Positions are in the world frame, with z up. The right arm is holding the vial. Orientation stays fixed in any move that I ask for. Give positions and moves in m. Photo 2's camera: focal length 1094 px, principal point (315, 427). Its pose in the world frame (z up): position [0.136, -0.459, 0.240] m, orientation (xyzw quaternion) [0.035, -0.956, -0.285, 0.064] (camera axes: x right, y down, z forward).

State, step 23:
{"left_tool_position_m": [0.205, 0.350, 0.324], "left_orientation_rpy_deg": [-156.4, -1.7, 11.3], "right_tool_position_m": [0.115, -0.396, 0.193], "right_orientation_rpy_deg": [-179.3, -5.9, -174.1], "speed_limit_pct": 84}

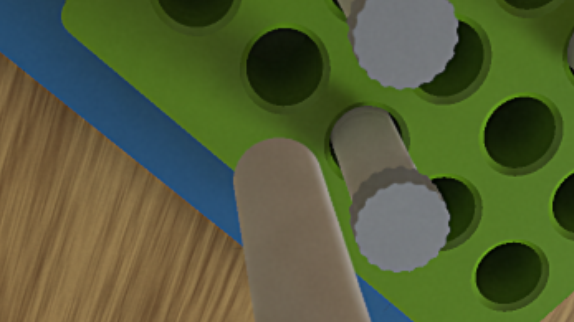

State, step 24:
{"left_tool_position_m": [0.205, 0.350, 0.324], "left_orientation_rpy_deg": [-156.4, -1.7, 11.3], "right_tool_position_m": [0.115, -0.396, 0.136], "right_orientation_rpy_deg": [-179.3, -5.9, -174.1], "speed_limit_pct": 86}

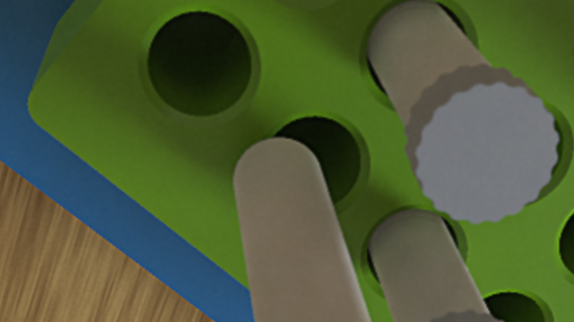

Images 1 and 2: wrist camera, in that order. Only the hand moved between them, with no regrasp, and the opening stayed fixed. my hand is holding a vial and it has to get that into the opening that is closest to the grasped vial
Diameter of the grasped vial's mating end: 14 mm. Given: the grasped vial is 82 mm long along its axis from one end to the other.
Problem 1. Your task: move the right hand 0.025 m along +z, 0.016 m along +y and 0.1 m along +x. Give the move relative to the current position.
[0.100, 0.016, 0.025]
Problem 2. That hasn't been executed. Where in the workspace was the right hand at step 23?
[0.115, -0.396, 0.193]
